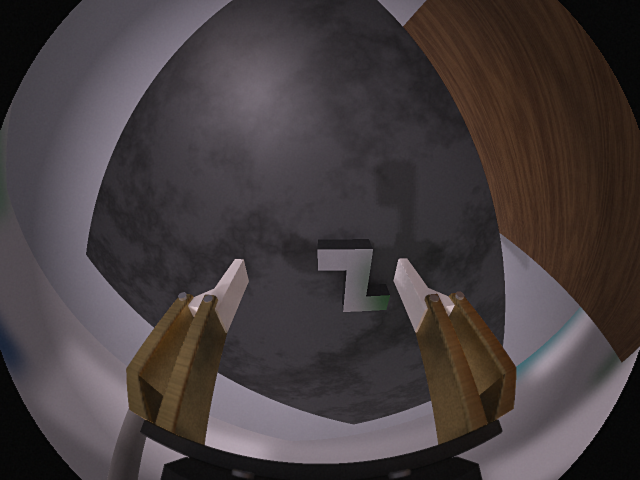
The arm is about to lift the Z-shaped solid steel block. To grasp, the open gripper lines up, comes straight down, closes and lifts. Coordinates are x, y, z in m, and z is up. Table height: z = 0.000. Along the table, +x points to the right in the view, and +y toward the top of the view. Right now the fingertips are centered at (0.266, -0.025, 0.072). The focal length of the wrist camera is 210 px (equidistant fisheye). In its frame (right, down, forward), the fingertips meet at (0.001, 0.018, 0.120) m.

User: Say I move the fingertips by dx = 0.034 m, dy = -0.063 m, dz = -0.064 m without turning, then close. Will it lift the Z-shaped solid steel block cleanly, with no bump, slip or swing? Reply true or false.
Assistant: true
